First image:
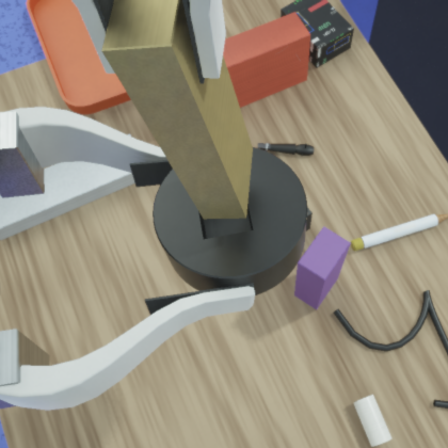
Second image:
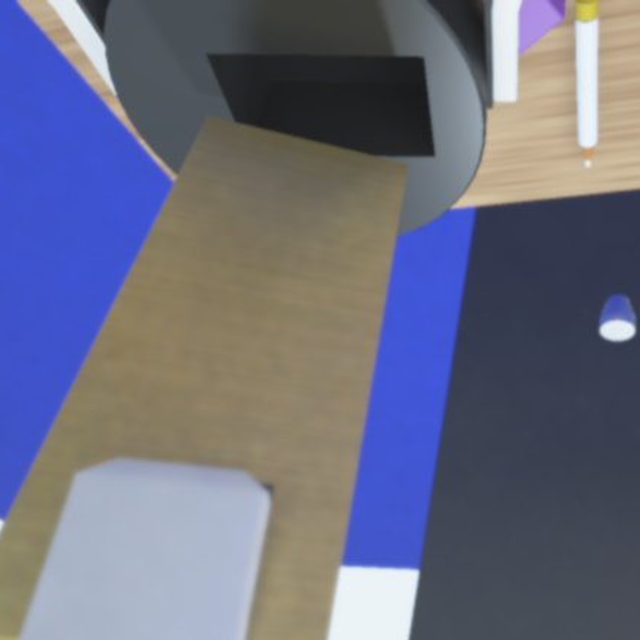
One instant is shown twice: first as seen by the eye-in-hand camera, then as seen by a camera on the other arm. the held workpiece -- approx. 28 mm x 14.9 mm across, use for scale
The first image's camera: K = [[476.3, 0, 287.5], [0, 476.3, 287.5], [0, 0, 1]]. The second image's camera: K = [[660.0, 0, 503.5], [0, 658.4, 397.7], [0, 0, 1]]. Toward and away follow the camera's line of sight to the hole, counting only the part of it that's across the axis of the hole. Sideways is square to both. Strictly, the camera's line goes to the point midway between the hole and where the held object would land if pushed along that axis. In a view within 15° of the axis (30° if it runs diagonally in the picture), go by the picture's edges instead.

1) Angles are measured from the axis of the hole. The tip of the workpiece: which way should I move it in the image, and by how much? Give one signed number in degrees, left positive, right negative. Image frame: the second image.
3°
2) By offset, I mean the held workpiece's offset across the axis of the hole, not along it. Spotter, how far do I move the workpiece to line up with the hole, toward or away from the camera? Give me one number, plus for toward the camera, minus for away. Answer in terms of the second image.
+4 mm
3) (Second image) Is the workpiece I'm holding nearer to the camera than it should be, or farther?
It's farther than it should be.
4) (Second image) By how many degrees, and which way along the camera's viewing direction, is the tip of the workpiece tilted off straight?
7° away from the camera
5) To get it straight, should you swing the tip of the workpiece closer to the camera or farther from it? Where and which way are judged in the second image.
closer
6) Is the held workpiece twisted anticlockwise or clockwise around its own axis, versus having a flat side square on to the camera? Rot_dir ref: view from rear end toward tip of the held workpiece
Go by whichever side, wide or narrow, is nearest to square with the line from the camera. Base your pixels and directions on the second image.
anticlockwise
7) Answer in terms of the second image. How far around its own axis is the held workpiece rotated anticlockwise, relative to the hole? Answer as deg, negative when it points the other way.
-15
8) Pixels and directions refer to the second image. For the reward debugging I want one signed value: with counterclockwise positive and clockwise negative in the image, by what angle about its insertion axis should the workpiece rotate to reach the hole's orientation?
15°
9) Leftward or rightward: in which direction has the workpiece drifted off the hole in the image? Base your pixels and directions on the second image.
Leftward
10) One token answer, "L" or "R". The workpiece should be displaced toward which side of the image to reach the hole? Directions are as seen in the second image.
R
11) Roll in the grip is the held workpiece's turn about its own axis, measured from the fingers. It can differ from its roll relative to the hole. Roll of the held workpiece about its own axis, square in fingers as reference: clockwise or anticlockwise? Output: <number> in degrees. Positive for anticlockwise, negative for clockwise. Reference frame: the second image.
0
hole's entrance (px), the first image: (221, 198)
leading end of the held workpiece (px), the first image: (228, 183)
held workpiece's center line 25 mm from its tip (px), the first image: (208, 137)
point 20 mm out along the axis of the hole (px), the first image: (214, 165)
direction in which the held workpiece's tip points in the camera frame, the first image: [0.13, 0.35, 0.93]
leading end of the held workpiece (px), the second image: (309, 182)
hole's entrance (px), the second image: (329, 109)
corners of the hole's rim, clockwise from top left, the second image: (205, 53), (424, 56), (435, 157), (248, 154)
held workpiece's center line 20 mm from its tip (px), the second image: (281, 273)
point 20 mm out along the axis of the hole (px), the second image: (309, 205)
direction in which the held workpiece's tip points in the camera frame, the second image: [0.02, -0.81, 0.59]
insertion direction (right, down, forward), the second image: [0.02, -0.88, 0.47]
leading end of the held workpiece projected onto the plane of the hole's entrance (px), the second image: (320, 128)
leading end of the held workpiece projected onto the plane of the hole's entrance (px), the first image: (232, 201)
